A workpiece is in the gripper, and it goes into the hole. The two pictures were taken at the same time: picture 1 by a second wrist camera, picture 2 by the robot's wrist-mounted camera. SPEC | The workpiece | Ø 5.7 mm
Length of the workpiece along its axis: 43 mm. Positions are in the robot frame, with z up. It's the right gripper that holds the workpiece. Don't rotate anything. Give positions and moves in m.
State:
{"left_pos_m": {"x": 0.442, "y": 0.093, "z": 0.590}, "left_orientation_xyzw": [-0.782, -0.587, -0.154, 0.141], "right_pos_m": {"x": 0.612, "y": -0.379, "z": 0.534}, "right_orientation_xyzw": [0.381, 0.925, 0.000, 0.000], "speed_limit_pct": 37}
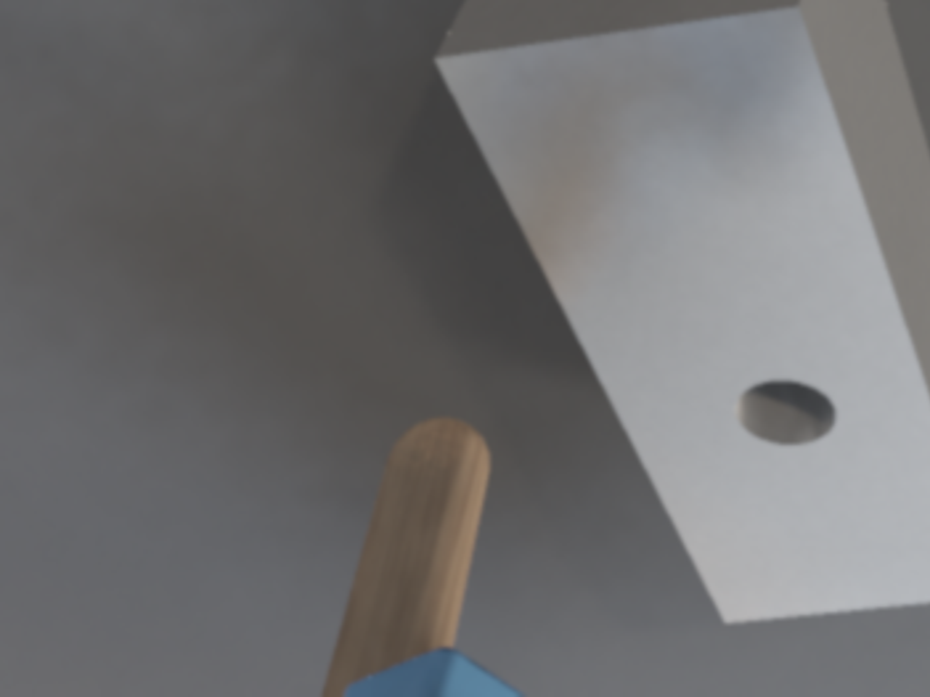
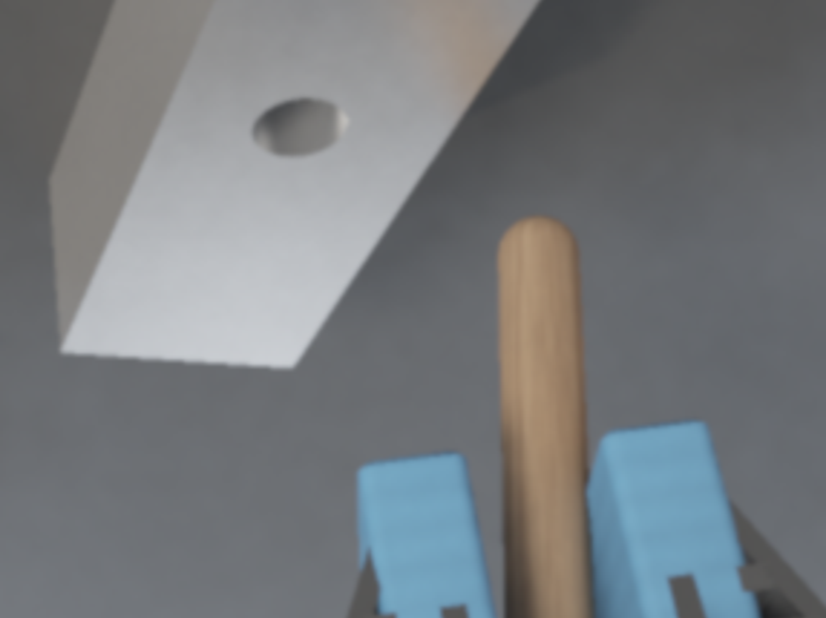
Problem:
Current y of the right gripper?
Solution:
-0.379 m

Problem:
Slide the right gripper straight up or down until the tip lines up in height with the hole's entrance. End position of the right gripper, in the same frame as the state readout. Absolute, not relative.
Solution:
{"x": 0.612, "y": -0.379, "z": 0.532}
